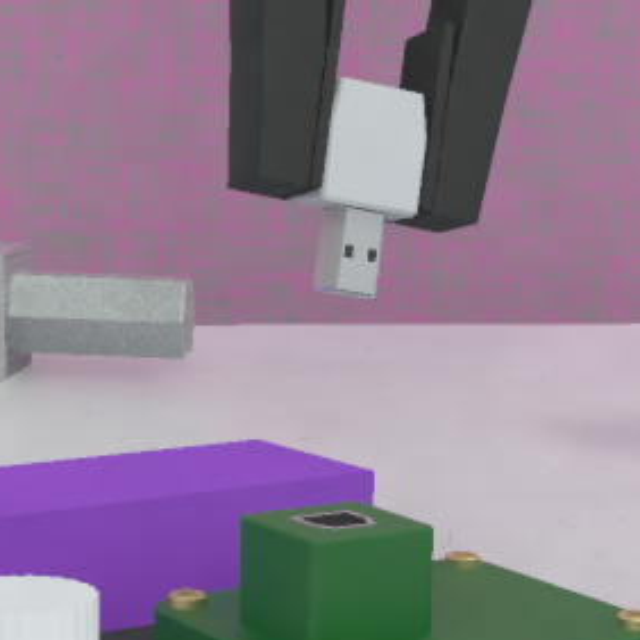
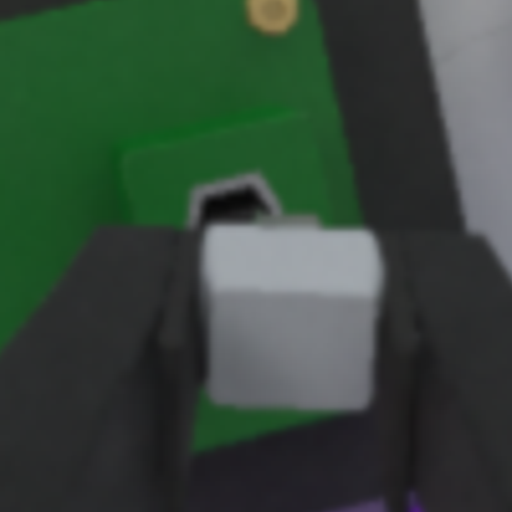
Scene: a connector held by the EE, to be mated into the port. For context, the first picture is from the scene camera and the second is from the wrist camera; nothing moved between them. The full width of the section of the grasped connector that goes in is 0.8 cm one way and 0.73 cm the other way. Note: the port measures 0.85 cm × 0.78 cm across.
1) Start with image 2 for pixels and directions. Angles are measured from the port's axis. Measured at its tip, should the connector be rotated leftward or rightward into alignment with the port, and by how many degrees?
Leftward, 9°
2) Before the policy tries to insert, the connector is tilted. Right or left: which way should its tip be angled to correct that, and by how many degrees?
Left, 9 degrees
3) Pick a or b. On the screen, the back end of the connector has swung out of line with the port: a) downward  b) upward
a
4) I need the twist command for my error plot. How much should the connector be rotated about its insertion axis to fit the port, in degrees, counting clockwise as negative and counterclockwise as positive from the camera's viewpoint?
15°
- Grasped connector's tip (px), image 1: [346, 294]
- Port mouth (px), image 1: [336, 520]
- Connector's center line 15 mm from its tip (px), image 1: [359, 189]
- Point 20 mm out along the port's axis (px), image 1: [339, 386]
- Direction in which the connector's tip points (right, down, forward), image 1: [-0.13, 0.99, 0.04]
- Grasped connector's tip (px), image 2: [285, 252]
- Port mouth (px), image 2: [235, 223]
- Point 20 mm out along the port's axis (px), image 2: [265, 247]
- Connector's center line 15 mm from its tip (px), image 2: [288, 298]
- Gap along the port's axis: 33.5 mm
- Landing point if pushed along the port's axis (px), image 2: [231, 212]
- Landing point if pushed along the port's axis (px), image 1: [342, 522]
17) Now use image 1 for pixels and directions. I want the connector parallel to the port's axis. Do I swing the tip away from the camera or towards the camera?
Away
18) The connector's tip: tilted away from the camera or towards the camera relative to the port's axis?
Towards
